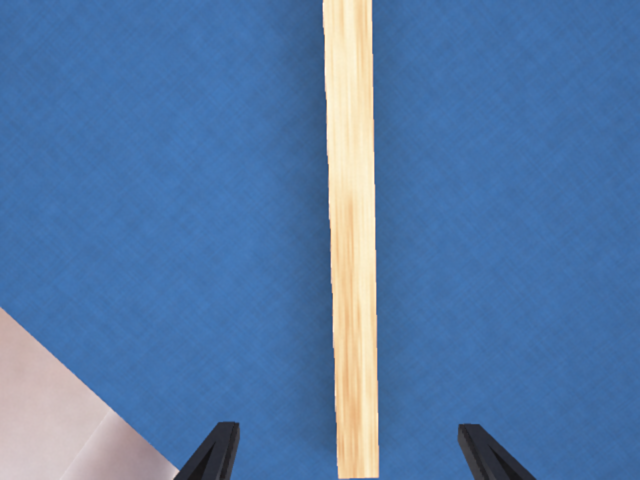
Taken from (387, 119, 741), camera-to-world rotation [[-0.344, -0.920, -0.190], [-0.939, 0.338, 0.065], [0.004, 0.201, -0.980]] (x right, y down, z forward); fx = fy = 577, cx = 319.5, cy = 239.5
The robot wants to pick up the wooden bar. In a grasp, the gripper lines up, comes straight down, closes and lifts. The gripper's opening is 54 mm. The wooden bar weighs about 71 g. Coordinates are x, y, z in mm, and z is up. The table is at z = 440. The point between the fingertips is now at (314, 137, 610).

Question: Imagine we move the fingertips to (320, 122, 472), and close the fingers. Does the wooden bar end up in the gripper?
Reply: No

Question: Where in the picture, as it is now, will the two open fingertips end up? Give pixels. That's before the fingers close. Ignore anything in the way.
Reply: (302, 259) and (415, 260)

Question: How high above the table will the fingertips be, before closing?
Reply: 32 mm

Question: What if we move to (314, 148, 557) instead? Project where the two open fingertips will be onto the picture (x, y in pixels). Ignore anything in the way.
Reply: (230, 359) and (389, 361)

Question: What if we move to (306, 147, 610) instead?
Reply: (216, 469) and (430, 470)

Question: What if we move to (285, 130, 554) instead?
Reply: (311, 412) and (464, 413)

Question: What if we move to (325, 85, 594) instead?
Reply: (417, 301) and (619, 303)

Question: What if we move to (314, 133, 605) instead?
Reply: (258, 415) and (468, 417)

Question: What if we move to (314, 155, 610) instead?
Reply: (173, 452) and (389, 454)

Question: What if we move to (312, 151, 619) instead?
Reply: (182, 477) and (411, 479)
